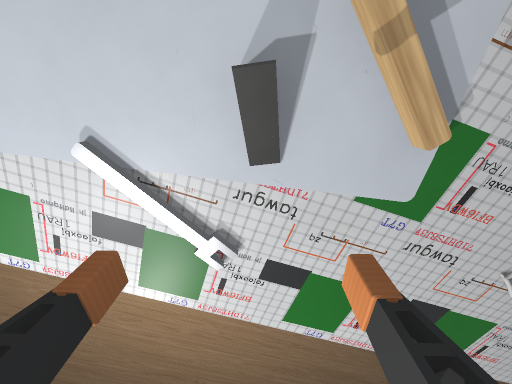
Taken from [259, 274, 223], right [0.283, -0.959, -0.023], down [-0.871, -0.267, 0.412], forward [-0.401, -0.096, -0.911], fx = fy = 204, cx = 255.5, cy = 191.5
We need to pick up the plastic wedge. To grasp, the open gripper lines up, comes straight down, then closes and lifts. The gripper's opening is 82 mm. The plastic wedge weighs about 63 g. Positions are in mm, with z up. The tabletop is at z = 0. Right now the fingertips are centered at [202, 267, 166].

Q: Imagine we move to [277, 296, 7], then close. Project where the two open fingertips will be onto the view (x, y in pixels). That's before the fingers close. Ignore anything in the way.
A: [199, 72] and [288, 71]

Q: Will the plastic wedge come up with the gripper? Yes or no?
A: Yes

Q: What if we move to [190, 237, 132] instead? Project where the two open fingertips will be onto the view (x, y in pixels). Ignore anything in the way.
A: [215, 249] and [361, 251]

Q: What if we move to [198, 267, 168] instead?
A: [121, 276] and [341, 280]

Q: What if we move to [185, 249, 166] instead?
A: [167, 305] and [366, 309]

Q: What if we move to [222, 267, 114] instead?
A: [180, 173] and [326, 174]

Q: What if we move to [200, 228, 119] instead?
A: [237, 226] and [374, 227]

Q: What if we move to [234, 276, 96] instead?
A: [179, 142] and [311, 142]

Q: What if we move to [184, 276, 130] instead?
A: [146, 238] and [291, 240]

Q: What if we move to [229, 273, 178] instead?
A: [76, 222] and [388, 225]
